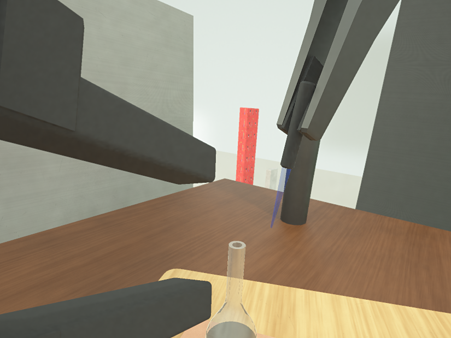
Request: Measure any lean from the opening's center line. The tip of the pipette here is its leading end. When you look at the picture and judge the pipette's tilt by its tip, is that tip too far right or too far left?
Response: The tip is too far left.
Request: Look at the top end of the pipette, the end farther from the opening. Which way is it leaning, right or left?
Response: Right
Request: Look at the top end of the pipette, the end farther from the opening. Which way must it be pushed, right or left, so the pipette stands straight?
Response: Left
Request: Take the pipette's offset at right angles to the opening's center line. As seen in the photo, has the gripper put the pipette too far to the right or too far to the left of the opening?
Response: It has put it too far to the right.
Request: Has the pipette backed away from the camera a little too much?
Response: Yes
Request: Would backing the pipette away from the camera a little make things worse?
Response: Yes
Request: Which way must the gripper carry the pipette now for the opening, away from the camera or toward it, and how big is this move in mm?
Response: Toward the camera, 2.3 mm.
